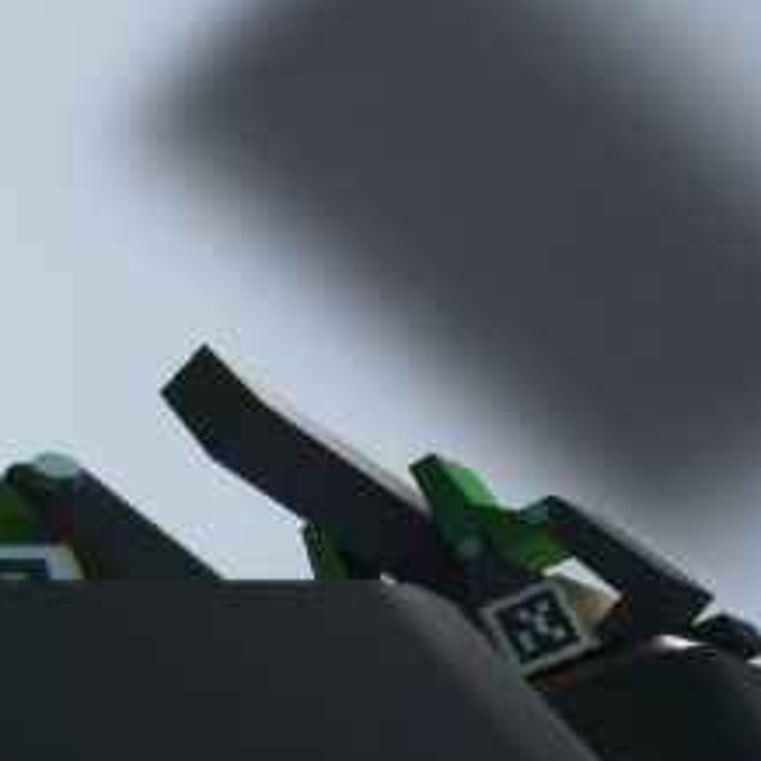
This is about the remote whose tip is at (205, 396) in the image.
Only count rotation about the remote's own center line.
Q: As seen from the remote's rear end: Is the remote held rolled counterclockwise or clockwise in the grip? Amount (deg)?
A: 20 deg clockwise
